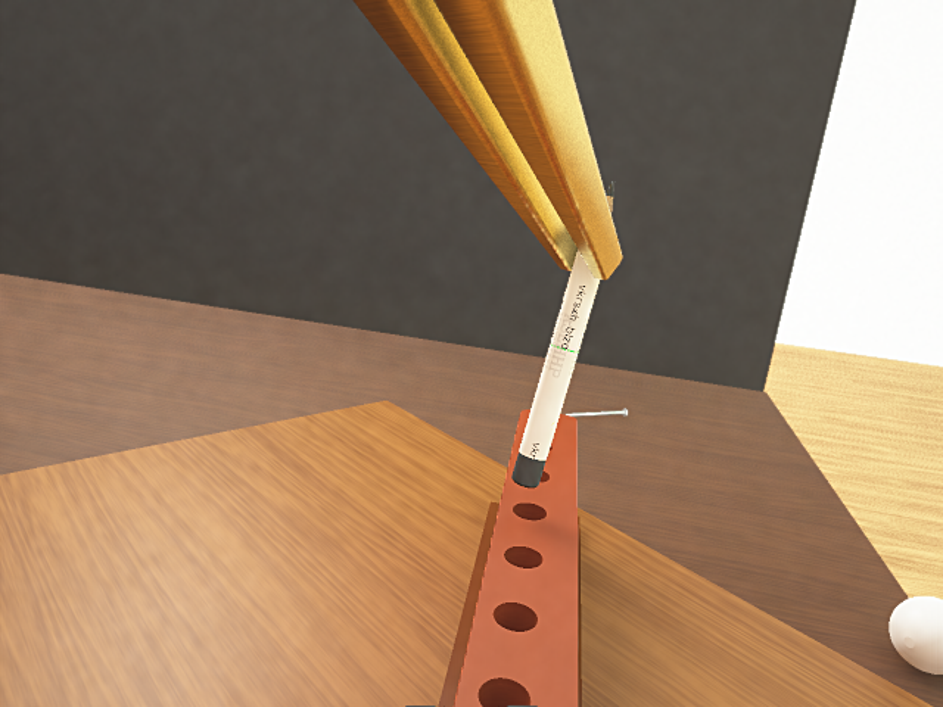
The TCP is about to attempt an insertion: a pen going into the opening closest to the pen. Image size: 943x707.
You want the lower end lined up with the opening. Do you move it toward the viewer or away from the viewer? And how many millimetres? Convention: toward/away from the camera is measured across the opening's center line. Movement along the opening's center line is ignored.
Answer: 0.9 mm away
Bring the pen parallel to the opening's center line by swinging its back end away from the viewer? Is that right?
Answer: no
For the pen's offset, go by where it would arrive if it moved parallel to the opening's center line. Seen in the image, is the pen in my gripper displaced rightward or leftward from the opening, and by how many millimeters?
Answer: Leftward, 3.4 mm
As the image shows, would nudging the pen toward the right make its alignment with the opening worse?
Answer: No
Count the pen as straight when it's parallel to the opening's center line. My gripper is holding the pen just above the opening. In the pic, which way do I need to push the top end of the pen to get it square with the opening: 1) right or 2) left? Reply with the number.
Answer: 2
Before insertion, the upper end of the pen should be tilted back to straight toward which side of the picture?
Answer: Left
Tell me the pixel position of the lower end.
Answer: (524, 483)
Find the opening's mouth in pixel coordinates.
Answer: (529, 511)
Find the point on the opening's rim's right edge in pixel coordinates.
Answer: (546, 514)
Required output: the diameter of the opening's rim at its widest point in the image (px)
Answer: 34
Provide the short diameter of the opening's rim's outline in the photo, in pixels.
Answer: 17
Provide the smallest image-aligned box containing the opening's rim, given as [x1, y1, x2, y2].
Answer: [512, 502, 546, 520]
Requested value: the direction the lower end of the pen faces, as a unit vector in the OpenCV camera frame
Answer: [-0.26, 0.96, 0.13]
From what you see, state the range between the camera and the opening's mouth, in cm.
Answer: 26.0 cm
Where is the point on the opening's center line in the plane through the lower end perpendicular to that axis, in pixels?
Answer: (533, 483)
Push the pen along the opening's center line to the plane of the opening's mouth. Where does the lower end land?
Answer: (520, 511)
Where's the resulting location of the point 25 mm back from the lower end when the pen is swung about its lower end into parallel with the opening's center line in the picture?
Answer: (533, 420)
